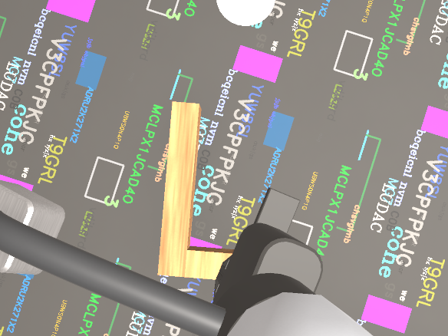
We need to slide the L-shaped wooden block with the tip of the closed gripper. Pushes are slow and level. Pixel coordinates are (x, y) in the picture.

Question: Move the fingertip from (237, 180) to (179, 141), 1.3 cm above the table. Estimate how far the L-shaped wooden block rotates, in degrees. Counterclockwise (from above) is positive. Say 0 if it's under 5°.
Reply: 11

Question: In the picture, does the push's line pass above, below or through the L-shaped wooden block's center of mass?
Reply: Above it

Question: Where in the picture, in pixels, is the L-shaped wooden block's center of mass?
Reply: (207, 220)
